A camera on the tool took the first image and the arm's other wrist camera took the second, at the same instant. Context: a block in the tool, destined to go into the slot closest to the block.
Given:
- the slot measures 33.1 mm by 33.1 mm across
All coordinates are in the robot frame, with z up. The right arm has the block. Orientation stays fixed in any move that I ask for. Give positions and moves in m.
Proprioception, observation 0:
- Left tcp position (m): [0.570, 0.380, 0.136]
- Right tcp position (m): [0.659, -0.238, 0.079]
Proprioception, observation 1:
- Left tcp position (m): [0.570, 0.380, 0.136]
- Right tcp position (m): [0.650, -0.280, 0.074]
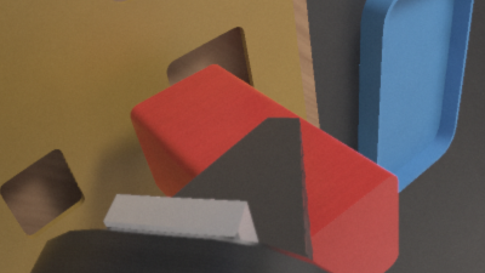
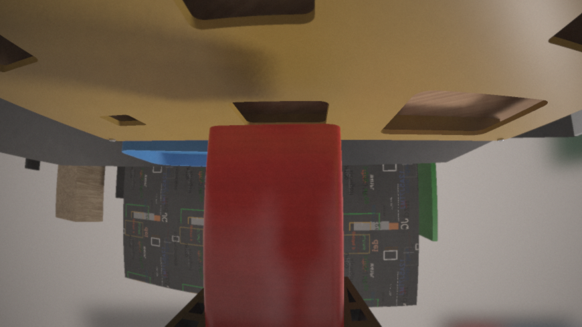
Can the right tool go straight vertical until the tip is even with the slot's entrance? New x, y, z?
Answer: [0.650, -0.280, 0.059]
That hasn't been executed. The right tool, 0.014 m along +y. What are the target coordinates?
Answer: [0.650, -0.266, 0.074]
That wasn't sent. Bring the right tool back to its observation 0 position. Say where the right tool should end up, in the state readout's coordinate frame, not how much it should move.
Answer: [0.659, -0.238, 0.079]
